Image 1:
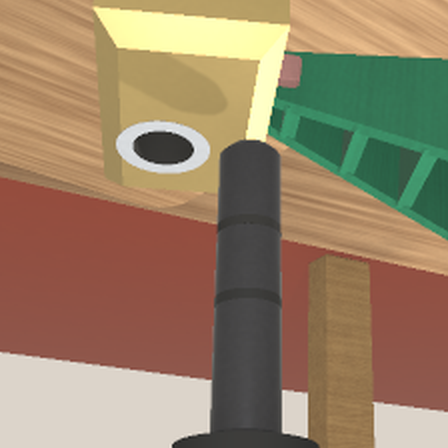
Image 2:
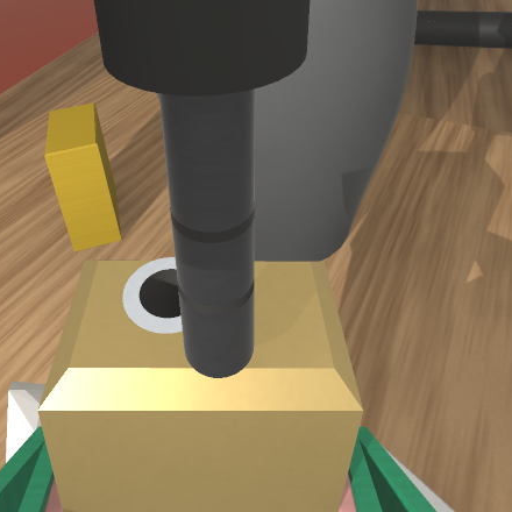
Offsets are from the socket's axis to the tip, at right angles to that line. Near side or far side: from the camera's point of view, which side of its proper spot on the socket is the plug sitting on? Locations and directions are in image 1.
Near side
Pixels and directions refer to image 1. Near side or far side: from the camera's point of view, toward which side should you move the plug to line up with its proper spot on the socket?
Far side
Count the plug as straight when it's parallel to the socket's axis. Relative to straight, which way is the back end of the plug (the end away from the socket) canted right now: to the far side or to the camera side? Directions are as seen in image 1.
Far side
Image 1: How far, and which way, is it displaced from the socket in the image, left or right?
9.3 mm right
